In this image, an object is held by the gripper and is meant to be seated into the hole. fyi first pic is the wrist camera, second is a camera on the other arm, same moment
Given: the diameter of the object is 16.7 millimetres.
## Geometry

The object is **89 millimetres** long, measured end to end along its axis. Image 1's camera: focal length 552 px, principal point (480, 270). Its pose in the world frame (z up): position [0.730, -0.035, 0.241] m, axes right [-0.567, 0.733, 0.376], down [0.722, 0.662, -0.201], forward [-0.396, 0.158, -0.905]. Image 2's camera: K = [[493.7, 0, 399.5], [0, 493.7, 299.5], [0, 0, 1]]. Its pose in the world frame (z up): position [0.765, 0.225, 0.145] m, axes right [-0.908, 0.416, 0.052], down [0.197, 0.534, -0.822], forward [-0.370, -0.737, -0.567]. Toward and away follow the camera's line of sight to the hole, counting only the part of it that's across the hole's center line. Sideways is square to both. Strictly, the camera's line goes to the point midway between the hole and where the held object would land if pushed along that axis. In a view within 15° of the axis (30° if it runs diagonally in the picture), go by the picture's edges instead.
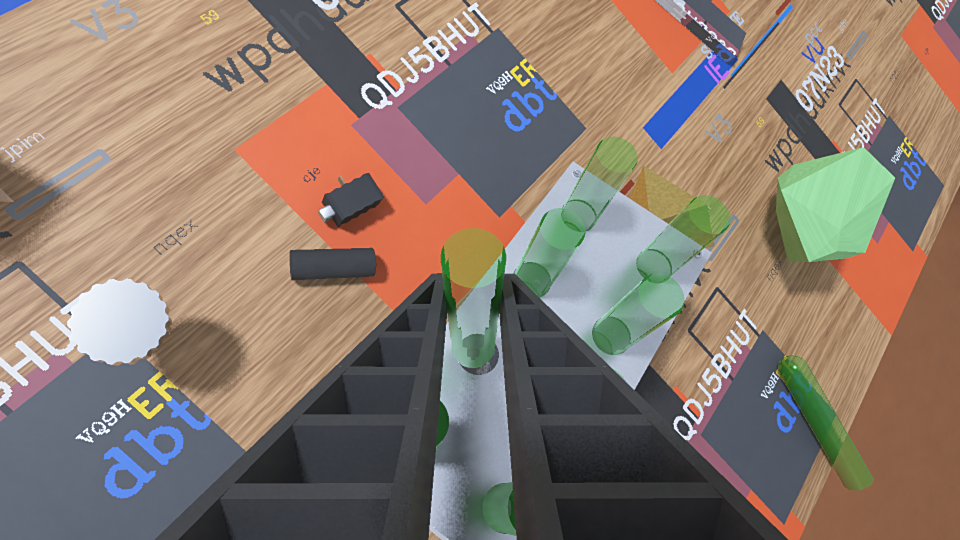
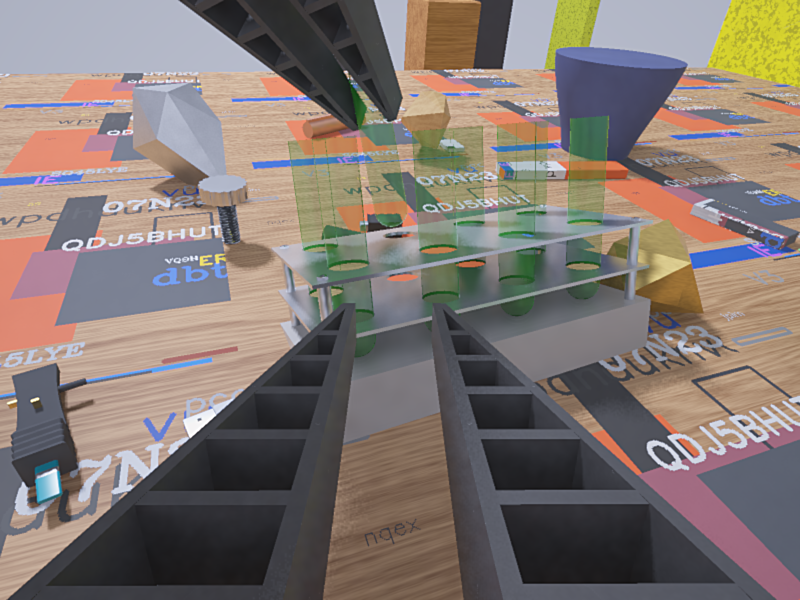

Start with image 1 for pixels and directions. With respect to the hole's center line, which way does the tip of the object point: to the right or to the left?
Right
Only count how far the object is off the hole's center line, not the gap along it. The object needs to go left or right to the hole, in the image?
Right
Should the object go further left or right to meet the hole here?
right
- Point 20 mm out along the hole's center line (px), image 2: (396, 194)
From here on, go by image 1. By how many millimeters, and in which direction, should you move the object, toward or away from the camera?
1 mm away from the camera
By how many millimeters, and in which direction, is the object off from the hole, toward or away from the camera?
1 mm toward the camera
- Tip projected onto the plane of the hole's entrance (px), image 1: (471, 354)
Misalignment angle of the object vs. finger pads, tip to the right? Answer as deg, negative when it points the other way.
0
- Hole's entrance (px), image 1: (478, 354)
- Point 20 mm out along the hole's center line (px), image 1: (485, 340)
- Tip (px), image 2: (394, 226)
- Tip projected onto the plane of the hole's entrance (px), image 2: (394, 234)
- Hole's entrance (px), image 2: (399, 234)
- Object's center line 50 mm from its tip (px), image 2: (375, 123)
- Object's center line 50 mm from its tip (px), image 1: (473, 309)
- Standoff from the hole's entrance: 0.004 m
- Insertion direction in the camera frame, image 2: [0.08, 0.94, 0.32]
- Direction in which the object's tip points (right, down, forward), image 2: [0.18, 0.95, 0.25]
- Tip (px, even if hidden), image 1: (473, 351)
